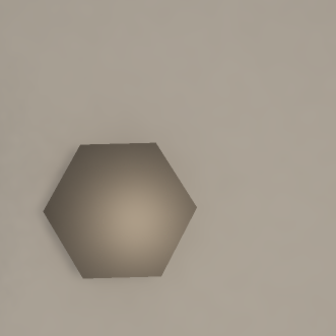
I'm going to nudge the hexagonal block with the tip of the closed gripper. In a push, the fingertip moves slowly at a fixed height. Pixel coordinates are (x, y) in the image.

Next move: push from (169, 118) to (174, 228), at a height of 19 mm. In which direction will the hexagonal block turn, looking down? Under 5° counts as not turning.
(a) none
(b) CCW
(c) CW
c
